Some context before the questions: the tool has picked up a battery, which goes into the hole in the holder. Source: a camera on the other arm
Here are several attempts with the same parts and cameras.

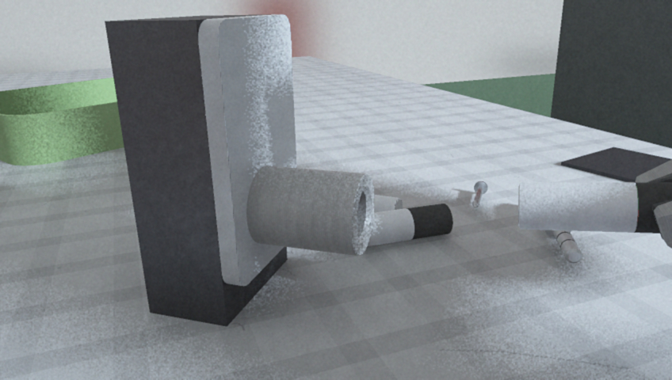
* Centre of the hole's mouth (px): (364,214)
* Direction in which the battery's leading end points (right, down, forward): [-0.93, -0.01, 0.36]

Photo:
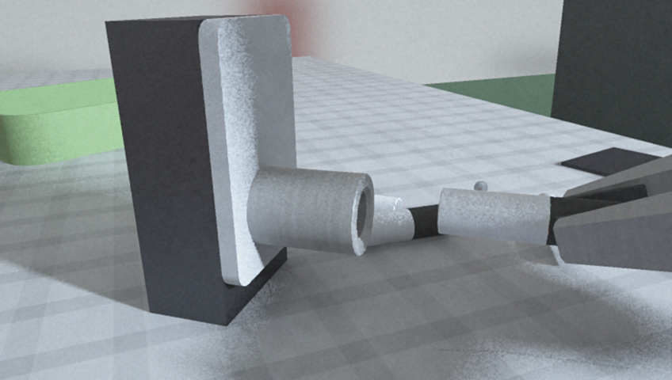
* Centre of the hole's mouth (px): (364,214)
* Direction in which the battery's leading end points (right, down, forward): [-0.95, -0.08, 0.30]

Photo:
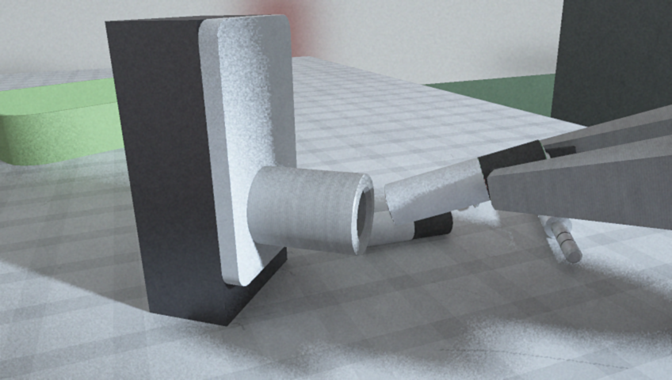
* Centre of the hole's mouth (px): (364,214)
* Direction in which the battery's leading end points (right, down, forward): [-0.93, 0.28, 0.25]

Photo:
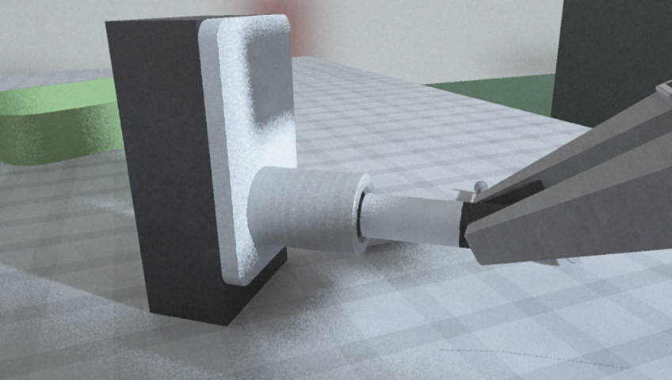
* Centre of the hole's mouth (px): (364,214)
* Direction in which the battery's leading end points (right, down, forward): [-0.95, -0.08, 0.30]

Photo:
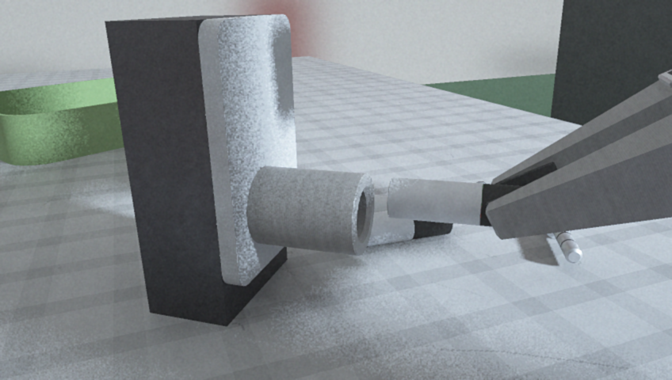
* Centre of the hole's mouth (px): (364,214)
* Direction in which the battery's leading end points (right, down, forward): [-0.96, -0.07, 0.28]

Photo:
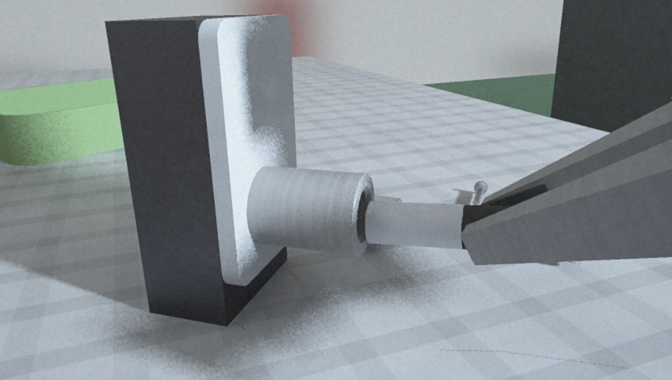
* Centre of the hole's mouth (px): (364,214)
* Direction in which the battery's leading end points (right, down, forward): [-0.95, -0.03, 0.32]

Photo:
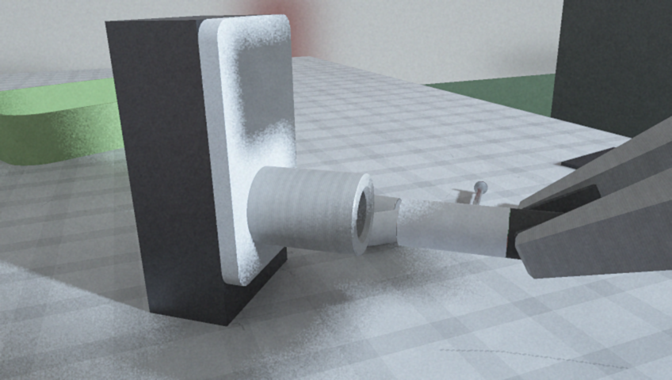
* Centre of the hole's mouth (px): (364,214)
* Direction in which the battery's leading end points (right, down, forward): [-0.95, -0.09, 0.32]
